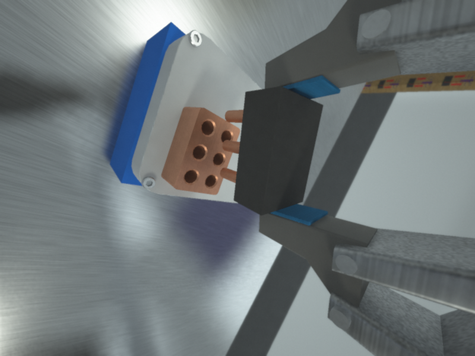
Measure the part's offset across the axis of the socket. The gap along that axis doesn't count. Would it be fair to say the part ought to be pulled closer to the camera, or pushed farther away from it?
pulled
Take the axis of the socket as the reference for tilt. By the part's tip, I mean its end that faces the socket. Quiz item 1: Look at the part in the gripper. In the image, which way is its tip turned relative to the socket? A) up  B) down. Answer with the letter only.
B
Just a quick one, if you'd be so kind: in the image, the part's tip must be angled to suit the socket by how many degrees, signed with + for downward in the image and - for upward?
-3°
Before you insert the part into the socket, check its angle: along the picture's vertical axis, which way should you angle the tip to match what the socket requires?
Up
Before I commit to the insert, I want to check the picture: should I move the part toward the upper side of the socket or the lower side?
Move it toward the lower side in the picture.
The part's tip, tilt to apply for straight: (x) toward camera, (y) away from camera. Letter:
x
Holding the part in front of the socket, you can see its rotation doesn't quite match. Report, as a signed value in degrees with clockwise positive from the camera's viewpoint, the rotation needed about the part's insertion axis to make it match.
+16 degrees
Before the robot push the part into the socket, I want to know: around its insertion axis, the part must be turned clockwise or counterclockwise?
Clockwise
